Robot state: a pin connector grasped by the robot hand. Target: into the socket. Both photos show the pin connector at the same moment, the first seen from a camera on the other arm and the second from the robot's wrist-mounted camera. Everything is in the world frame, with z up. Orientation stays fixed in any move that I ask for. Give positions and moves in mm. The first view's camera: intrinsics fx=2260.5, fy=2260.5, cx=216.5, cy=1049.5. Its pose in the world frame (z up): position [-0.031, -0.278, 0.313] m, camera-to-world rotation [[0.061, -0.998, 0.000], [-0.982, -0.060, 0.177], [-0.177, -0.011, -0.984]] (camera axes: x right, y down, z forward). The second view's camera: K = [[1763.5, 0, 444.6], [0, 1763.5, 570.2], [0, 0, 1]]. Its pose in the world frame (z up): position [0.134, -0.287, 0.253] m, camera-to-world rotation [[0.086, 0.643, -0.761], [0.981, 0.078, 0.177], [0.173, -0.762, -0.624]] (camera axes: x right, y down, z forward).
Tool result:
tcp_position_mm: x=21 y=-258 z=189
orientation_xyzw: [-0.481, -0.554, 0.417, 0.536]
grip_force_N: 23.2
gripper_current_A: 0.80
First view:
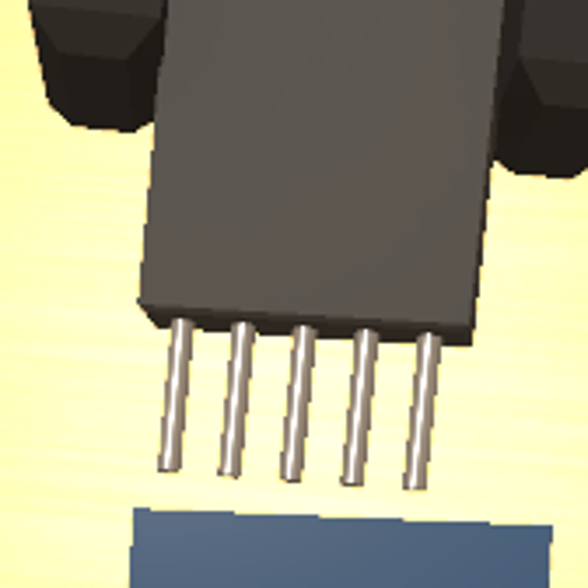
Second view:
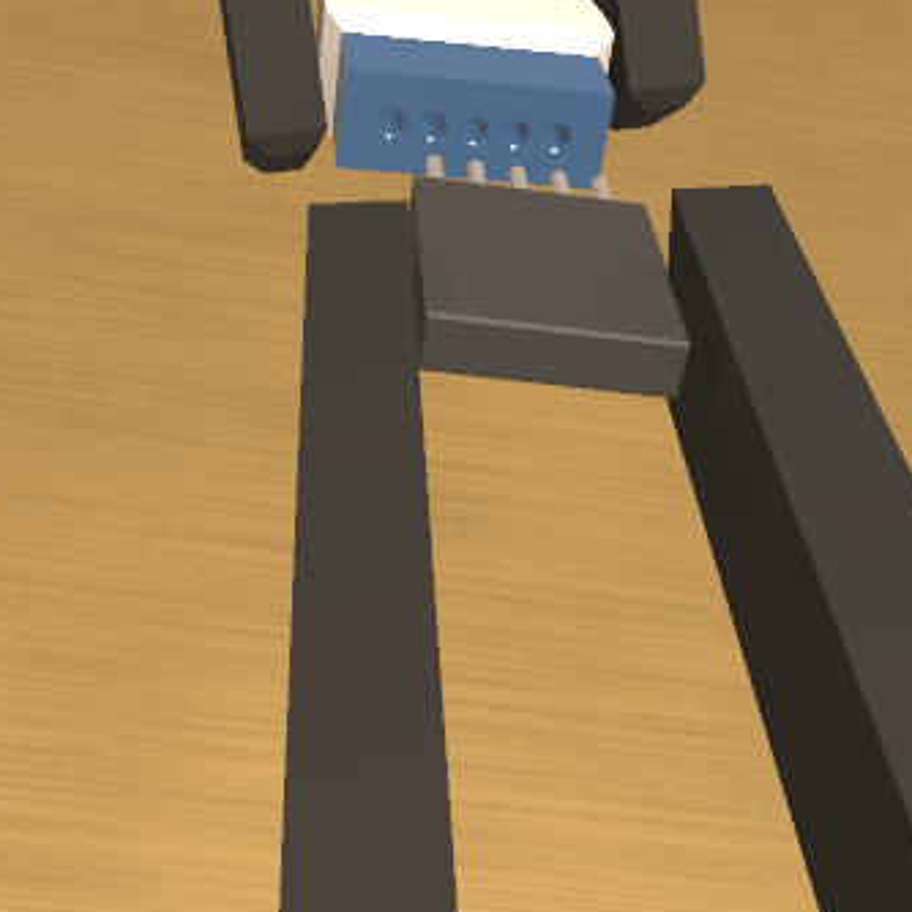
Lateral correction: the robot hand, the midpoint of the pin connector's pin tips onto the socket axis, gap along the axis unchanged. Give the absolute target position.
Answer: x=21 y=-262 z=191
